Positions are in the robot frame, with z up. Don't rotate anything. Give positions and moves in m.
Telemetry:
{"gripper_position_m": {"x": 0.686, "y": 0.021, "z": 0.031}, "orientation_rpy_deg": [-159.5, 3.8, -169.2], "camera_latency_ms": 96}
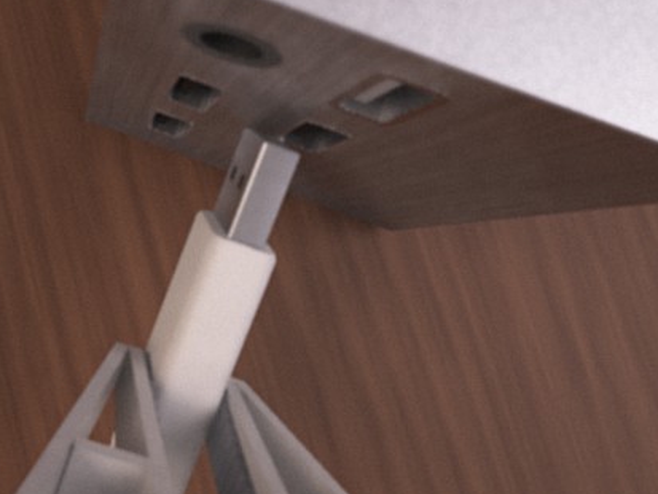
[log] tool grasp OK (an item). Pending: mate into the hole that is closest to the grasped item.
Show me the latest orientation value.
[-159.5, 3.8, -169.2]
